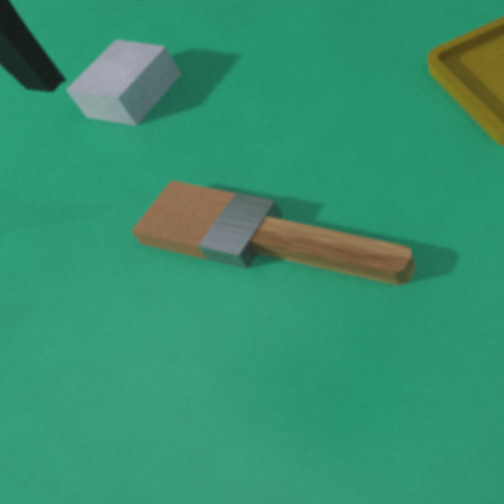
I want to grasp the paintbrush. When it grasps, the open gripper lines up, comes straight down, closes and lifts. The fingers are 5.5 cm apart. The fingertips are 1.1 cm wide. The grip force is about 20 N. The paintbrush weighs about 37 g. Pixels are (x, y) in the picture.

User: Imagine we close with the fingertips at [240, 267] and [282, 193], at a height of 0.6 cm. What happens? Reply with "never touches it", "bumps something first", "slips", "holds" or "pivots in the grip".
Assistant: holds
